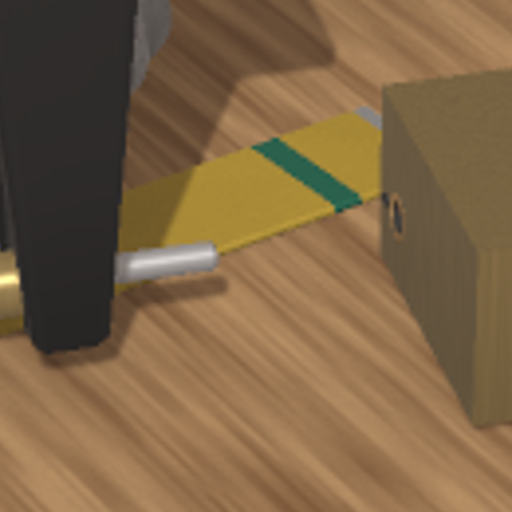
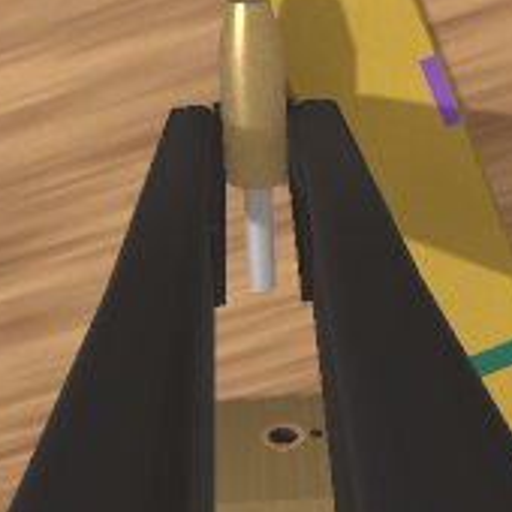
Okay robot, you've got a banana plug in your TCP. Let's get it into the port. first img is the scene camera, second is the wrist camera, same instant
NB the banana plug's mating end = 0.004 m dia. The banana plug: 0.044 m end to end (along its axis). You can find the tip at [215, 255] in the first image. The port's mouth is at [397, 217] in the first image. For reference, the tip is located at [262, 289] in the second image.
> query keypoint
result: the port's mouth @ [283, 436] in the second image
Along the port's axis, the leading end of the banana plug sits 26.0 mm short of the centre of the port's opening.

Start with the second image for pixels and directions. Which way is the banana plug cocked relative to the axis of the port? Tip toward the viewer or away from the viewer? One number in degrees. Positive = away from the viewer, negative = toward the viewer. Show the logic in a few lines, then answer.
If it were straight, the banana plug would be seen about 60° from end-on
It's seen about 60° from end-on
Its back end leans 60 - 60 = 0°
Answer: 0
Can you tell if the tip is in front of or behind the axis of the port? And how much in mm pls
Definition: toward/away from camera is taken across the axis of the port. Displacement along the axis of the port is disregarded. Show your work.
The second image: tip at [262, 289], port at [283, 436]
The first image: tip at [215, 255], port at [397, 217]
Let g be the gap along the axis, d the offset away from the second image's camera, and s the offset to the right in the second image
s ≈ -2.0 mm
In the second image it looks 21.3 mm out along the axis: 0.8 g + 0.59 d = 21.3
In the first image it looks 1.7 mm across the axis (down is positive): 0.85 d - 0.52 s = 1.7
Solving: g = 26.1 mm, d = 0.8 mm
Answer: Behind, 0.8 mm
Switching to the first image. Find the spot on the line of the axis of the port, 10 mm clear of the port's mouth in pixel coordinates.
[326, 227]
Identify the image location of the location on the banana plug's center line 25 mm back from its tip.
[34, 280]
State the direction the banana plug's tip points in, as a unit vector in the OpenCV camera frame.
[0.97, -0.16, 0.17]
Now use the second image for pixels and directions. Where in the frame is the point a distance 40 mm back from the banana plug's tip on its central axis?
[249, 25]
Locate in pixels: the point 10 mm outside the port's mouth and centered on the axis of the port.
[280, 383]
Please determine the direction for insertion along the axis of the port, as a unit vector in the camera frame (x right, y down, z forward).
[0.05, 0.93, 0.37]
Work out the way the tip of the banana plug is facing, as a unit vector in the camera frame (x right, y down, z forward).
[0.05, 0.93, 0.37]
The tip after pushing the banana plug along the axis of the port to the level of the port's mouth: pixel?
[270, 434]
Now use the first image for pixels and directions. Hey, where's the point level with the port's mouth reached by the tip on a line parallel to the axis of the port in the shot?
[401, 229]
